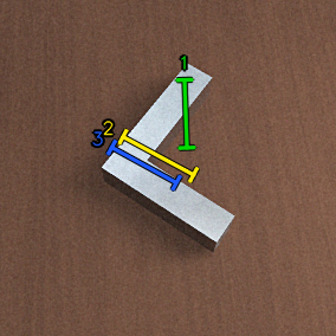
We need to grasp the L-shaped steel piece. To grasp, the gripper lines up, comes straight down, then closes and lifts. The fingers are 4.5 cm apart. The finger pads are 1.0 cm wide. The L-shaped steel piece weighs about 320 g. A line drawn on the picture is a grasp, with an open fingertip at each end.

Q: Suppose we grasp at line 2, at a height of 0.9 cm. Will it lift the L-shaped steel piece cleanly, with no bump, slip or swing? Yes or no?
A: Yes
